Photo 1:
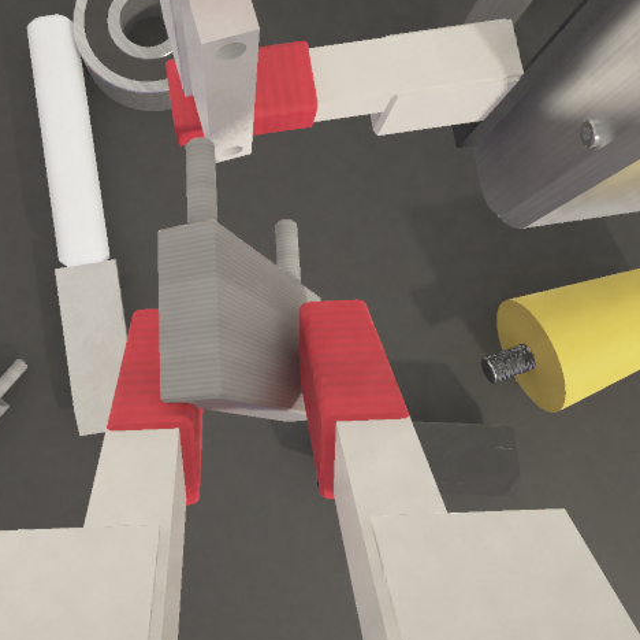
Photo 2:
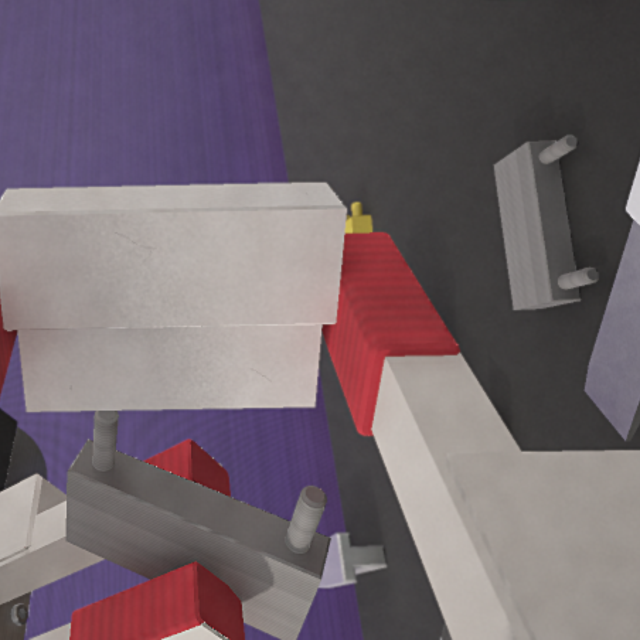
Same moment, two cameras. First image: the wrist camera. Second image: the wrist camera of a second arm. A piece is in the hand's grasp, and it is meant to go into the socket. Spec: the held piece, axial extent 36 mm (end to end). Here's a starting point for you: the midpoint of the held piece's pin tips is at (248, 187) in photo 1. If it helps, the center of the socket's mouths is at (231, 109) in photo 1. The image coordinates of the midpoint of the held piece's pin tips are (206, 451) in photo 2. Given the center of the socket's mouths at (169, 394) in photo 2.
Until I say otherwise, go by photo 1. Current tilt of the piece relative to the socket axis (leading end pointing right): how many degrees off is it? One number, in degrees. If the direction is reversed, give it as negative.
11.9
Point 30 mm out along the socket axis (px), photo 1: (284, 295)
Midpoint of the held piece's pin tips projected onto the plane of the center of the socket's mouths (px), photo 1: (231, 124)
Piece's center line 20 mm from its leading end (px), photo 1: (255, 309)
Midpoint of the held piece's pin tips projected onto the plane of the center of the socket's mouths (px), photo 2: (207, 393)
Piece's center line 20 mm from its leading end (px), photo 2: (191, 524)

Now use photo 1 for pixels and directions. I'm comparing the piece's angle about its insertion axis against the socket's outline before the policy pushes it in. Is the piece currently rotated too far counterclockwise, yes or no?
Yes.

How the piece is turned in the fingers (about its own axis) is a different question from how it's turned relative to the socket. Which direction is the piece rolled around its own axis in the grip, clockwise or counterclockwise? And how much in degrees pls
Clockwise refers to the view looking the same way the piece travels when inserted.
22.8° counterclockwise
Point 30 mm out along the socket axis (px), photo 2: (171, 543)

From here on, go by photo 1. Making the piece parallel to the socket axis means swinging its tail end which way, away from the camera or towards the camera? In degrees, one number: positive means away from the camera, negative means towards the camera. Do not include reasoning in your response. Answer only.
7.4

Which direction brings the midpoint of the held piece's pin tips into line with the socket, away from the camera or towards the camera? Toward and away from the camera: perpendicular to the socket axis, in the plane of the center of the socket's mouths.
Towards

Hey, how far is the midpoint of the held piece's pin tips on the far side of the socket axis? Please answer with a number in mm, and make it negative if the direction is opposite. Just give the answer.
5.7
